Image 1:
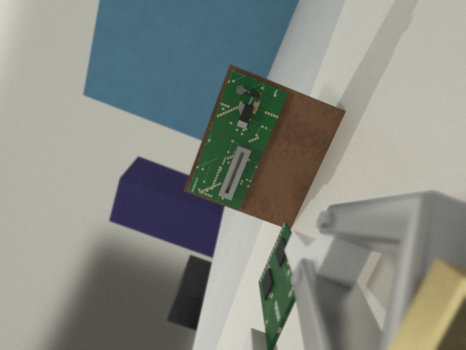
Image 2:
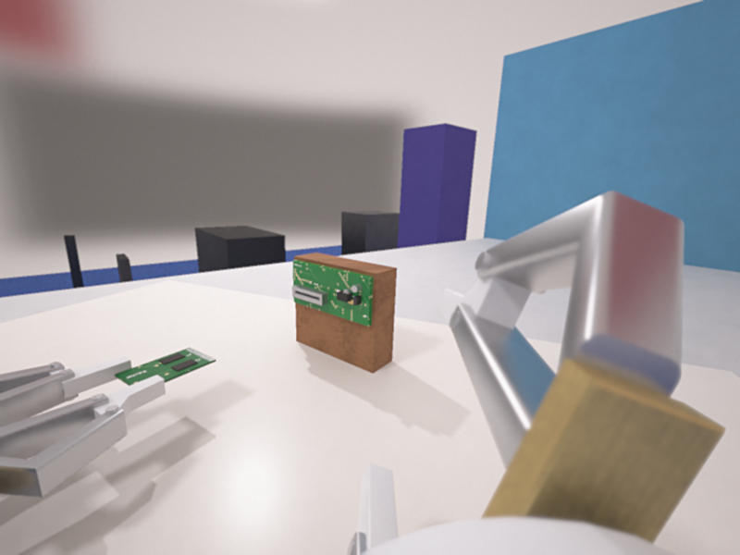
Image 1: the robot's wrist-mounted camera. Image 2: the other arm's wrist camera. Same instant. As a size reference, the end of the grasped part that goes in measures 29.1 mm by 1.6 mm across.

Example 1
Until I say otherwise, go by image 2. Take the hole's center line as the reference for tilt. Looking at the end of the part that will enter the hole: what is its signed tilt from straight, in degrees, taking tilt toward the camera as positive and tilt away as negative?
-5.0°
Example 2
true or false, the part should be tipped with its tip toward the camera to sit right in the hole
true
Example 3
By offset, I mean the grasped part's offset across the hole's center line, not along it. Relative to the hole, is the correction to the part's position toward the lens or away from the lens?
Toward the lens
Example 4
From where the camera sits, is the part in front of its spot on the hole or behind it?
behind
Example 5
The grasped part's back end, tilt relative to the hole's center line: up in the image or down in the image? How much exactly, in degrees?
1.5° down
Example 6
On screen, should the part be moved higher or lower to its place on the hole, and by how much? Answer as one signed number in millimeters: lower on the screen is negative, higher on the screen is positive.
+17.5 mm
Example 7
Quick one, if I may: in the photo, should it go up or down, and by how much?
Up, 17.5 mm
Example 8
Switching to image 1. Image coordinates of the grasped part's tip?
[272, 252]
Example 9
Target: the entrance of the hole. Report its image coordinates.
[234, 173]
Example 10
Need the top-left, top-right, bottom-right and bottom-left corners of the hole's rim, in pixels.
[241, 152], [244, 153], [228, 193], [225, 192]
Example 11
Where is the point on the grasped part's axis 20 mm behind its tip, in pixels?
[278, 274]
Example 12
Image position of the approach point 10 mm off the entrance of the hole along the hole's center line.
[234, 177]
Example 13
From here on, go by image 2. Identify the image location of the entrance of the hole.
[306, 295]
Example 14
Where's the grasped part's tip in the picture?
[202, 354]
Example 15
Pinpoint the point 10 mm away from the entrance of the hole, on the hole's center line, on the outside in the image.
[297, 298]
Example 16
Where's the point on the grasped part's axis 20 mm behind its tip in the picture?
[172, 365]
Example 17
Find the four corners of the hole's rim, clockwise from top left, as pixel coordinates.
[294, 290], [318, 298], [318, 300], [294, 293]
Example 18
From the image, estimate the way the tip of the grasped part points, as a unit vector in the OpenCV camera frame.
[0.54, -0.18, 0.82]
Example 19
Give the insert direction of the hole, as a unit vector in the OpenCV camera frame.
[0.61, -0.18, 0.77]
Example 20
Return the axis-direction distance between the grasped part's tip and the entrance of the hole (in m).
0.0886
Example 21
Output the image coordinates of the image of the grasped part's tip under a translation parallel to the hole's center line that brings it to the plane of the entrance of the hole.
[304, 317]
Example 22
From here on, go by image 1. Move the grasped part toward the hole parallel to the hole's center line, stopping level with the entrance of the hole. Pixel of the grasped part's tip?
[261, 188]
